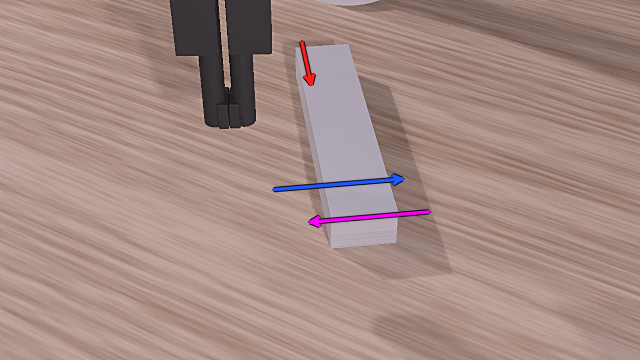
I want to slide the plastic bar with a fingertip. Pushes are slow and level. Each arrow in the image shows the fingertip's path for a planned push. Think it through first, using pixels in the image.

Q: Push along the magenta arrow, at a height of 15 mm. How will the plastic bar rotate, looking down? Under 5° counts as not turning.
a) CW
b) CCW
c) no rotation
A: Center of mass: (340, 135)
Path: (428, 211) to (310, 222)
Looking along the push, its line passes 90 mm left of the center of mass.
Pushing on the left turns it clockwise.
Answer: a
